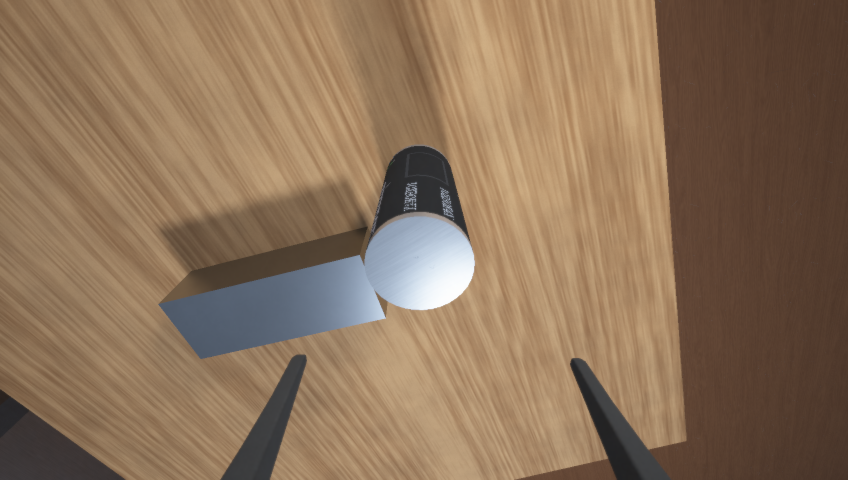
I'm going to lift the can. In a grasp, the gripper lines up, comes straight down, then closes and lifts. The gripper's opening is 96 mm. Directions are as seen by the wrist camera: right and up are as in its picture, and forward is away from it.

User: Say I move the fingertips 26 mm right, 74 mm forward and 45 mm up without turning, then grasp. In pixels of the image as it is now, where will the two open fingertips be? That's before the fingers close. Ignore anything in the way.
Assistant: [394, 236] and [563, 239]

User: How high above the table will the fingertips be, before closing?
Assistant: 101 mm

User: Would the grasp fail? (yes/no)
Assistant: yes
